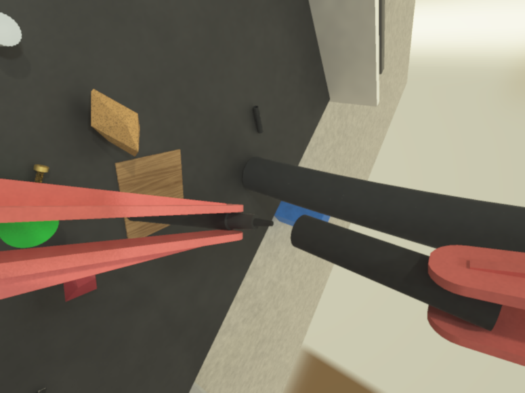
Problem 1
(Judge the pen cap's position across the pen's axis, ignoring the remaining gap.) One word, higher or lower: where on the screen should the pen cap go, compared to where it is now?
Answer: higher

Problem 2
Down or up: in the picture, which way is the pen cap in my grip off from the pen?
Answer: down

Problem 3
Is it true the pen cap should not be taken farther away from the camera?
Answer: No

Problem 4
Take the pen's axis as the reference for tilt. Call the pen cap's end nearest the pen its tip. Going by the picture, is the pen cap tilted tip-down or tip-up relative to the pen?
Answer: tip-up

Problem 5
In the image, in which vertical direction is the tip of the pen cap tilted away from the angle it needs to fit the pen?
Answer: Up

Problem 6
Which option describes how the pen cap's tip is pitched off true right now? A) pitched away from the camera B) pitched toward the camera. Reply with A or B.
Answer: A

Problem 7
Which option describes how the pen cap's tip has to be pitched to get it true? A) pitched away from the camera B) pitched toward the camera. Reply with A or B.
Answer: B

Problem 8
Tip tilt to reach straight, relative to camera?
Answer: 5° toward the camera.
